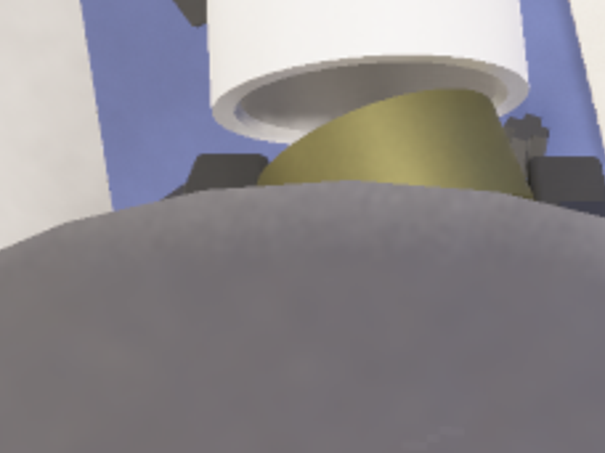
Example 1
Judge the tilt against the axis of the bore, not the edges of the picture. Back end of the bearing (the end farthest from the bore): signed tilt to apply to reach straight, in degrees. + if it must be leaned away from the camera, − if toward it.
7.4°
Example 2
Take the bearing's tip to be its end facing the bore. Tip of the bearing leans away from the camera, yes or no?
Yes
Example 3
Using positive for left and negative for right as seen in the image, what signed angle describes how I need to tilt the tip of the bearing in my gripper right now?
-15.5°
